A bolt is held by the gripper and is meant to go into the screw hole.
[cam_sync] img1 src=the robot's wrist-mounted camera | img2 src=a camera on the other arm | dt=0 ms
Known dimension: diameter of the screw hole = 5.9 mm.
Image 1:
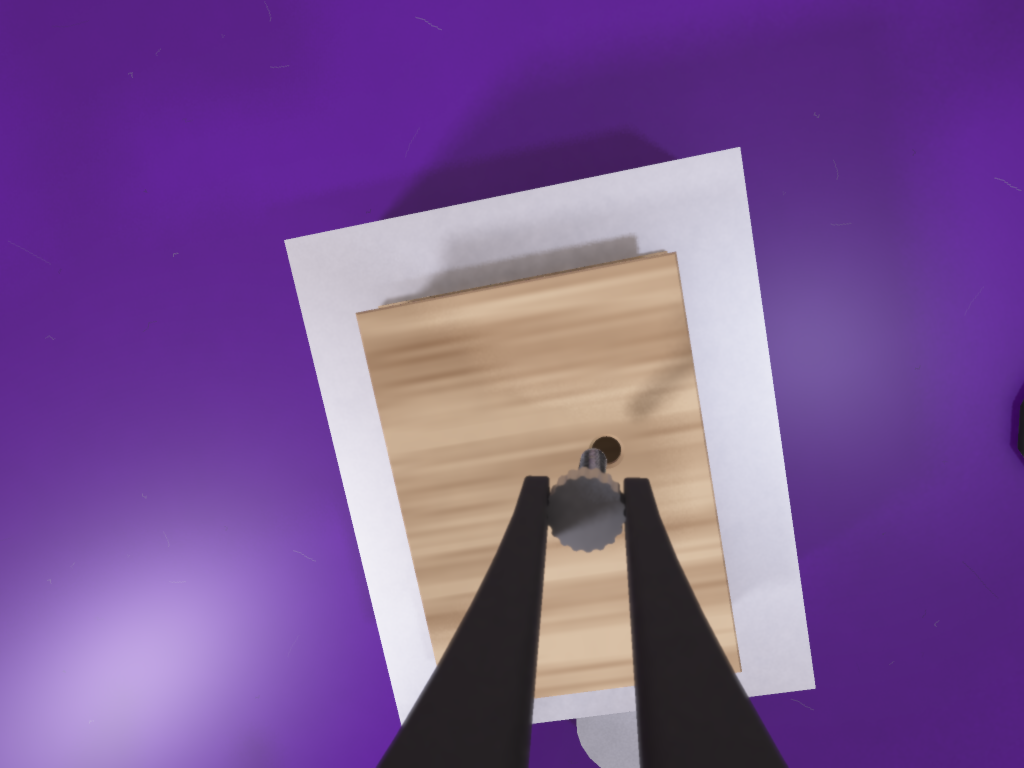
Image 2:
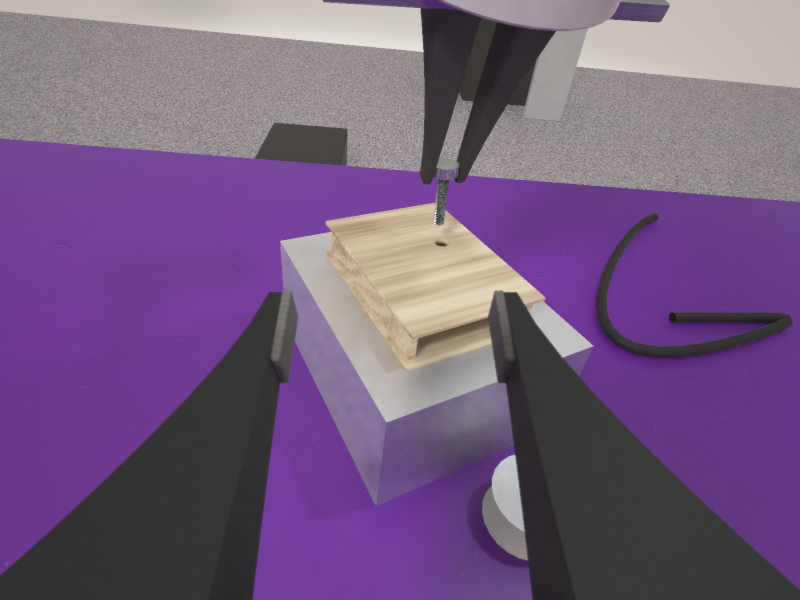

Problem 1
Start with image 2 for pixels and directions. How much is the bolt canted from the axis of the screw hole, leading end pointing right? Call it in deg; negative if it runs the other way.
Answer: 3
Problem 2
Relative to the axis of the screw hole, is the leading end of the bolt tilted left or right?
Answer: right
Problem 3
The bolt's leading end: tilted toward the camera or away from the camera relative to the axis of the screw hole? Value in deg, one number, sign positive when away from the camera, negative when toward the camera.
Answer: 1
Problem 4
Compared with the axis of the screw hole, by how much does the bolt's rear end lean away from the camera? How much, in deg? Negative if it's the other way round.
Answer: -1
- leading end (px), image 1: (593, 460)
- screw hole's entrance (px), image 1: (606, 451)
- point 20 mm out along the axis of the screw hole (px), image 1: (609, 482)
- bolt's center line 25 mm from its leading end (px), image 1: (586, 506)
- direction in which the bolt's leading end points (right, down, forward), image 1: [0.13, -0.18, 0.98]
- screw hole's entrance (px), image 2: (441, 242)
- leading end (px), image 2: (438, 222)
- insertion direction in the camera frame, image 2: [-0.09, 0.78, 0.62]
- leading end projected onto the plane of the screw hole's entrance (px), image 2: (435, 241)
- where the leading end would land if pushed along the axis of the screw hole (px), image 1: (593, 446)
